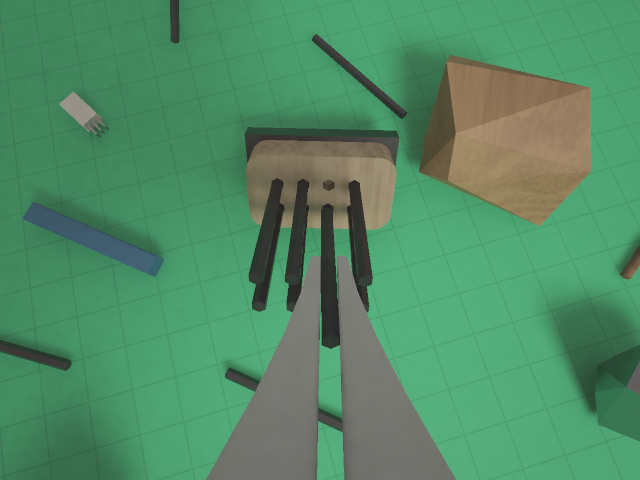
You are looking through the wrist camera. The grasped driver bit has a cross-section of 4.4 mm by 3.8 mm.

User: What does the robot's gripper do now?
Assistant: Swing the grasped driver bit's tail end 5° further from the camera, pivoting on its leading end. Turn it 2° clockwise, as seen from its tail end. Shift the grasped driver bit 0.7 mm to the right. Then guide it straight in.

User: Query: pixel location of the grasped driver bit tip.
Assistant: (326, 212)

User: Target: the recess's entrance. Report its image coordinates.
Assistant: (328, 185)

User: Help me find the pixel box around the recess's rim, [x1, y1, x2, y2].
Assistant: [322, 179, 334, 190]

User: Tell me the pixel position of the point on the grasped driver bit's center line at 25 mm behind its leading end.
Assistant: (327, 252)

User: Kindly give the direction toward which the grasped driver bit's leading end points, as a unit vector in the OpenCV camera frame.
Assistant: [0.00, -0.50, 0.86]

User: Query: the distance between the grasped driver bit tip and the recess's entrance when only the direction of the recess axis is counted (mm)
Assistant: 19.9

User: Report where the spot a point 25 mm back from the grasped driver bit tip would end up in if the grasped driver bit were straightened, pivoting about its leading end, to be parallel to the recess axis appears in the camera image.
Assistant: (326, 258)
